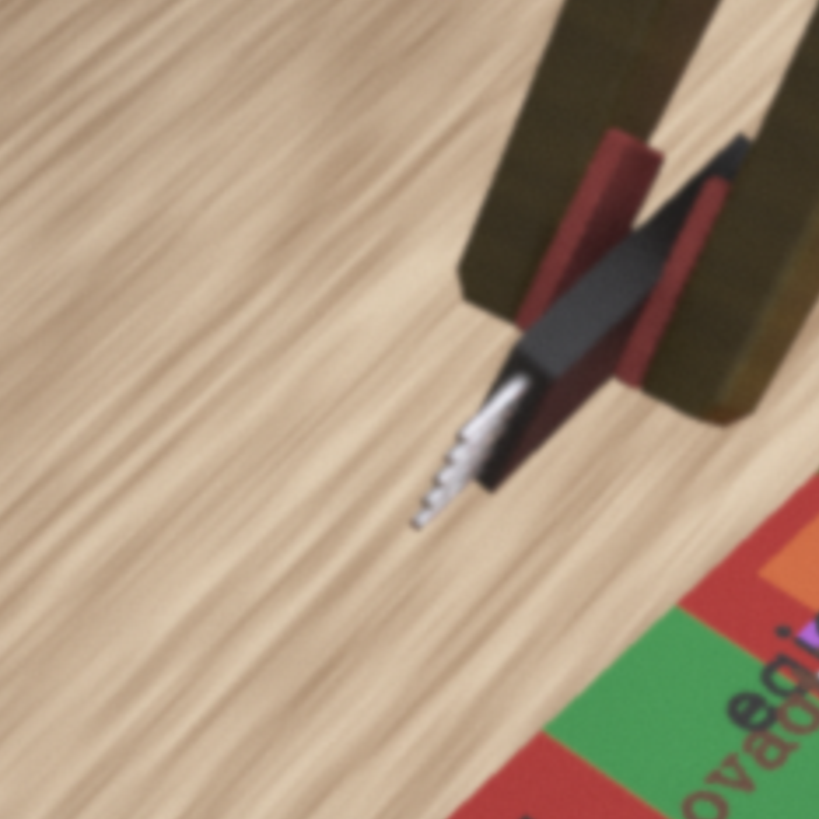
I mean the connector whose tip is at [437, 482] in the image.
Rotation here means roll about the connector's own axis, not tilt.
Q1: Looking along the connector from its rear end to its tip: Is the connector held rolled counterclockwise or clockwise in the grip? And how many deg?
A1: 18° counterclockwise
